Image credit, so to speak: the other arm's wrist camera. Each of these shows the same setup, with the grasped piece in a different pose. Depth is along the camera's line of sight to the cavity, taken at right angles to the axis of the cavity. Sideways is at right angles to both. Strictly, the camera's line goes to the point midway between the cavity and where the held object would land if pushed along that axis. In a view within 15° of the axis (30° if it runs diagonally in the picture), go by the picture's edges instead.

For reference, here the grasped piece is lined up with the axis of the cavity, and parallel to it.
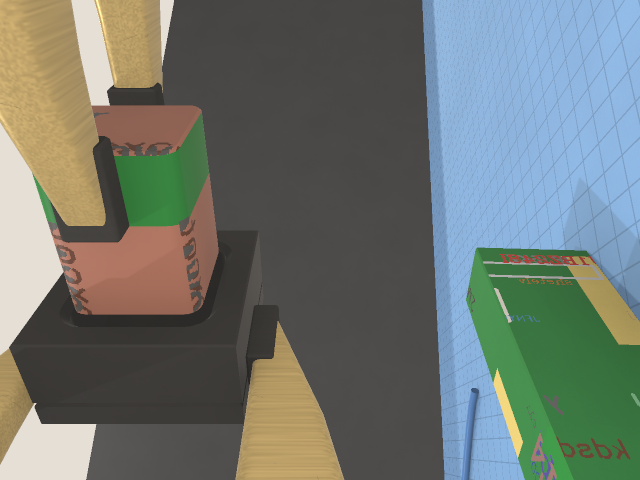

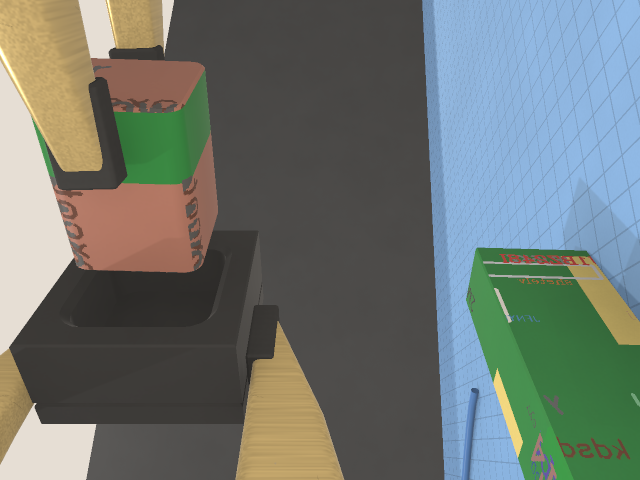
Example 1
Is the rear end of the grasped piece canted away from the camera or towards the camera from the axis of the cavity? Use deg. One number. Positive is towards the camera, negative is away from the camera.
+5
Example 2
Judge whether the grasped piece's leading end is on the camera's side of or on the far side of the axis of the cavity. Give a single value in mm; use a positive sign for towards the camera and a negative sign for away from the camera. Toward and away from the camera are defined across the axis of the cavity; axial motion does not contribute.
-5

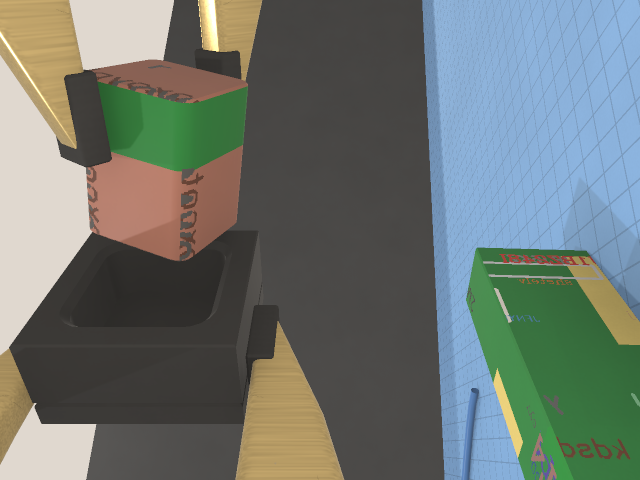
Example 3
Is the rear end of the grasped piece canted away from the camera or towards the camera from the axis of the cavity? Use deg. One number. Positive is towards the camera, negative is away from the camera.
0
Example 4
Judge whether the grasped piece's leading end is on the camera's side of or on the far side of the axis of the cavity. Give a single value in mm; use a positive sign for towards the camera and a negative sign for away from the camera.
-14

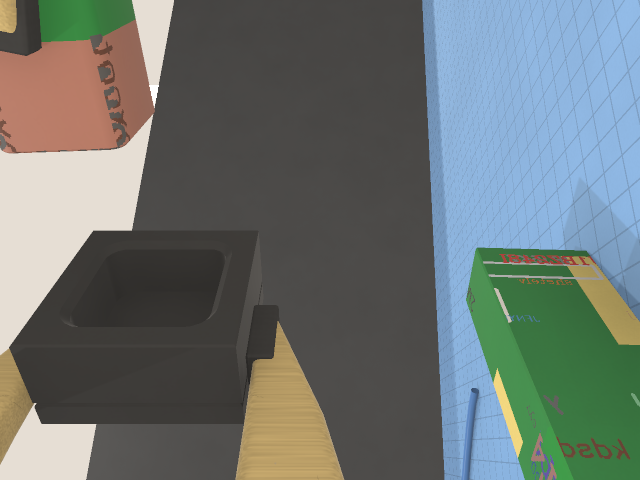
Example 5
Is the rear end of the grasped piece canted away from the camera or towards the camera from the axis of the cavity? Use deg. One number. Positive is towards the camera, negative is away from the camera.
-1
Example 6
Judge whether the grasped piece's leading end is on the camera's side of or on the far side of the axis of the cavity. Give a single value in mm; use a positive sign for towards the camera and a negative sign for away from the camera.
-22
